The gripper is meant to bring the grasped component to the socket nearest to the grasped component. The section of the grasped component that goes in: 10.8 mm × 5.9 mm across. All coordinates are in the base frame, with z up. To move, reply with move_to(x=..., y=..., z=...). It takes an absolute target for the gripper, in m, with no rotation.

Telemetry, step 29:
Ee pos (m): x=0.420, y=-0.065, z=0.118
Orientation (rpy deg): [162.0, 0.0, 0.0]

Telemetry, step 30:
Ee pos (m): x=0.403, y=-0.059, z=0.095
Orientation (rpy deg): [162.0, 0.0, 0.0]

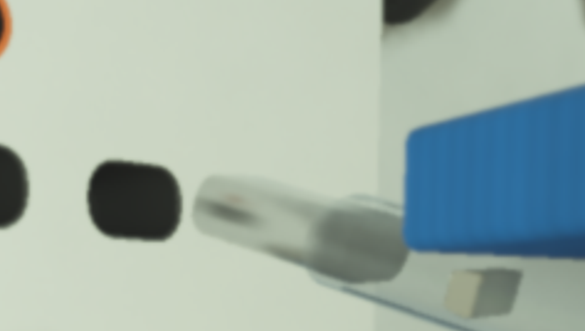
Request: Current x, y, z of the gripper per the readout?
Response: x=0.403, y=-0.059, z=0.095
